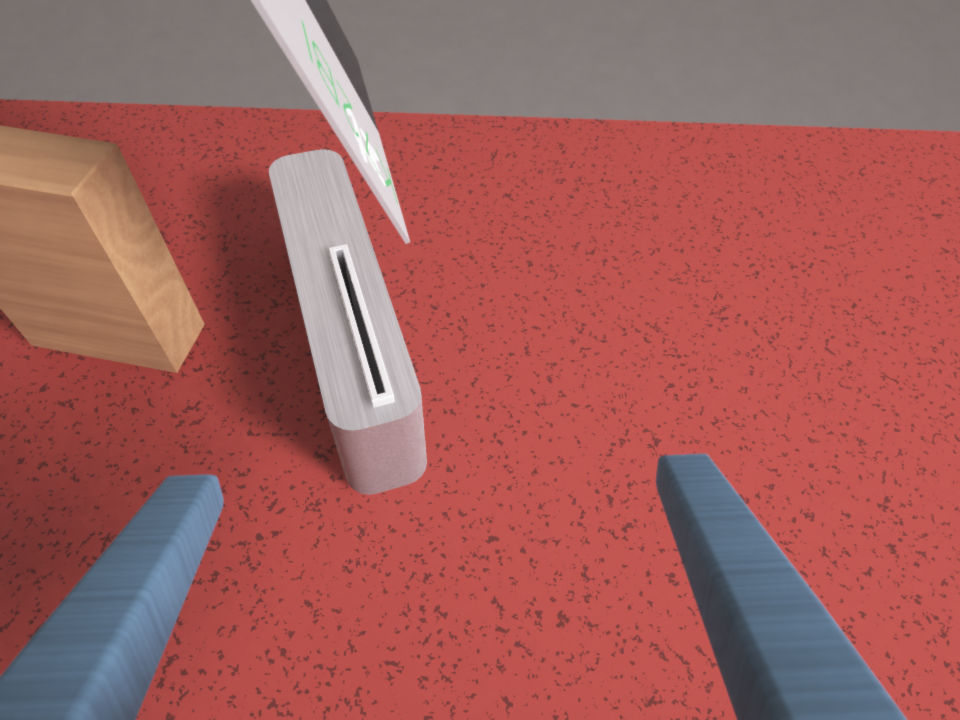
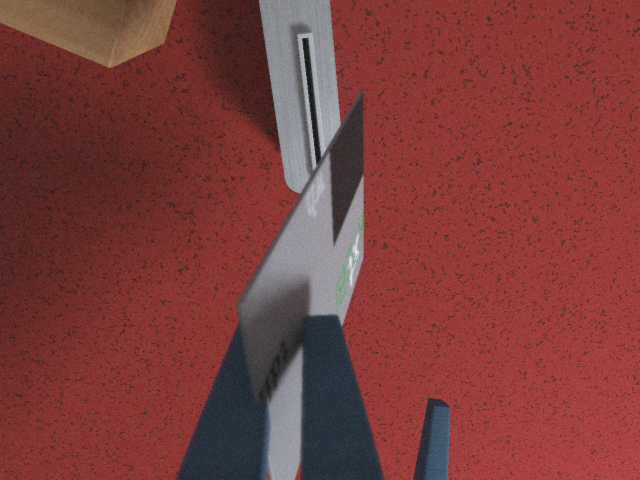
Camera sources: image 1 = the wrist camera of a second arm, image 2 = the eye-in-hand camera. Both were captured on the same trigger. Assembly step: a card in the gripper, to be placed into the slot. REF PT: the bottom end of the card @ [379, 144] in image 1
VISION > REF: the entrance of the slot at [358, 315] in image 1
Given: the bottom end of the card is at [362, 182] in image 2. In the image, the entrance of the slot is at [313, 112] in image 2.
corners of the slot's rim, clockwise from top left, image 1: [334, 250], [342, 249], [385, 391], [376, 393]
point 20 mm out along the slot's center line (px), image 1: [348, 266]
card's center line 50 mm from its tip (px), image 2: [319, 289]
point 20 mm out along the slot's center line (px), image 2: [316, 124]
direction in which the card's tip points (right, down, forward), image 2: [0.25, -0.55, 0.80]
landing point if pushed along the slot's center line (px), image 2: [341, 129]
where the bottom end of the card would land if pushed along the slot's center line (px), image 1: [400, 328]
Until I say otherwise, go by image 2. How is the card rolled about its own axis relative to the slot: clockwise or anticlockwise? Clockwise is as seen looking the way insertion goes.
clockwise
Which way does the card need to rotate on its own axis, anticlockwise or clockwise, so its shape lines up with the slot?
anticlockwise
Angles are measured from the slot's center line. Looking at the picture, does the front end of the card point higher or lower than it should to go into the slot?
higher
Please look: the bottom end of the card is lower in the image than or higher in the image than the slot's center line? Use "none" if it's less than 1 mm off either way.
lower
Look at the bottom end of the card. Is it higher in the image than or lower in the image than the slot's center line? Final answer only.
lower
